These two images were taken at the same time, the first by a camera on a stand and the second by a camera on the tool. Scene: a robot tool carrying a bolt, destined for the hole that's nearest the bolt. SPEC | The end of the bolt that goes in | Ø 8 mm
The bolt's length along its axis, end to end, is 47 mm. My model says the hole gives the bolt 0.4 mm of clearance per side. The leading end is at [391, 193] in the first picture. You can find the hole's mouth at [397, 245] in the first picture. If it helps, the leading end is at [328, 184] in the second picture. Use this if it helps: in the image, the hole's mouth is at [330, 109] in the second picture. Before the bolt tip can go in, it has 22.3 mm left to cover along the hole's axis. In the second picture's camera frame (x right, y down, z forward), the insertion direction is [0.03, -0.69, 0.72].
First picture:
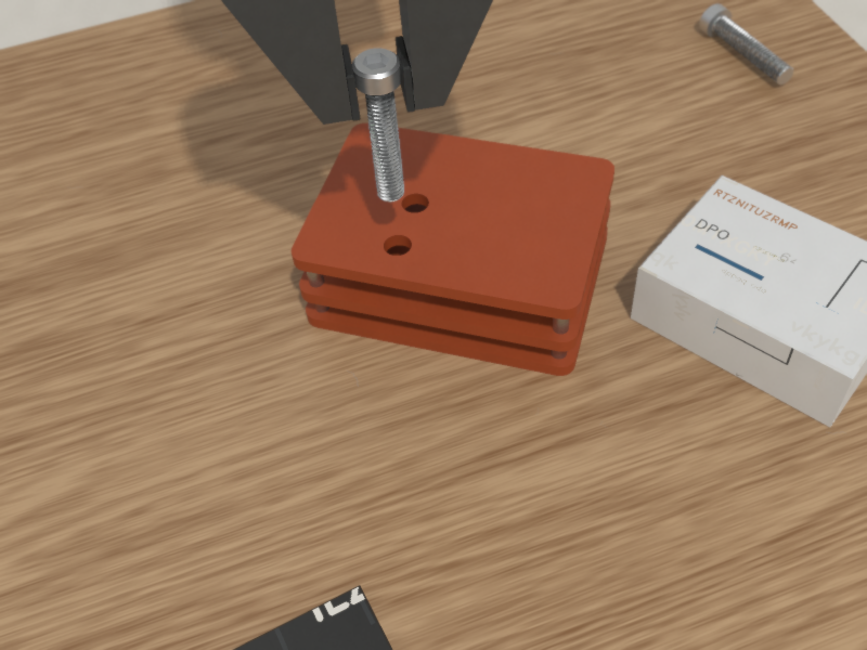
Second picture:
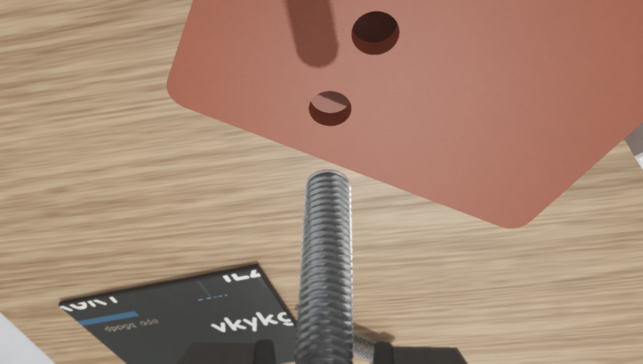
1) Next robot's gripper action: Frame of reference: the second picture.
It's lined up and straight, so push it straight in.
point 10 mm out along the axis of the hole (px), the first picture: [394, 222]
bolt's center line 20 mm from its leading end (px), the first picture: [385, 140]
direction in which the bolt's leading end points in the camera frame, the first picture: [0.05, 0.62, 0.79]
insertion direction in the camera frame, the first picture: [0.06, 0.62, 0.78]
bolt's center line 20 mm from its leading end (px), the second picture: [325, 278]
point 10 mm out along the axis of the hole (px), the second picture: [329, 140]
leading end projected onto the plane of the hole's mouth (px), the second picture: [330, 109]
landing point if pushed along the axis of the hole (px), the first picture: [397, 245]
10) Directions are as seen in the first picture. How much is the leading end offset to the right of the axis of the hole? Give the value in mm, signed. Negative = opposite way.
0.0
